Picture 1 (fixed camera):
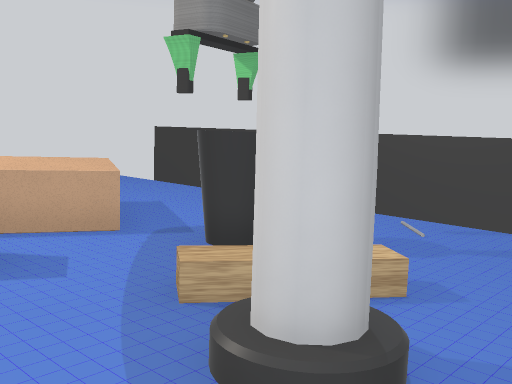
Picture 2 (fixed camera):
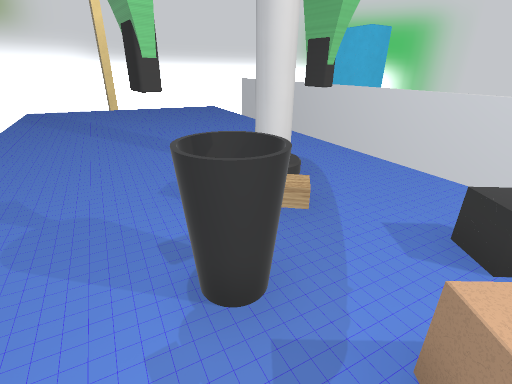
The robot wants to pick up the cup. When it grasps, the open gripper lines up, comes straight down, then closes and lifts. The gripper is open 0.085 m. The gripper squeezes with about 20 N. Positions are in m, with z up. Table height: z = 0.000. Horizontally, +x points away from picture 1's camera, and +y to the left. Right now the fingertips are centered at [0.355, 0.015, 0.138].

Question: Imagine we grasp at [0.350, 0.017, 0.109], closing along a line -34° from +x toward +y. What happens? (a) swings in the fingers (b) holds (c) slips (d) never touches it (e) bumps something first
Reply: d
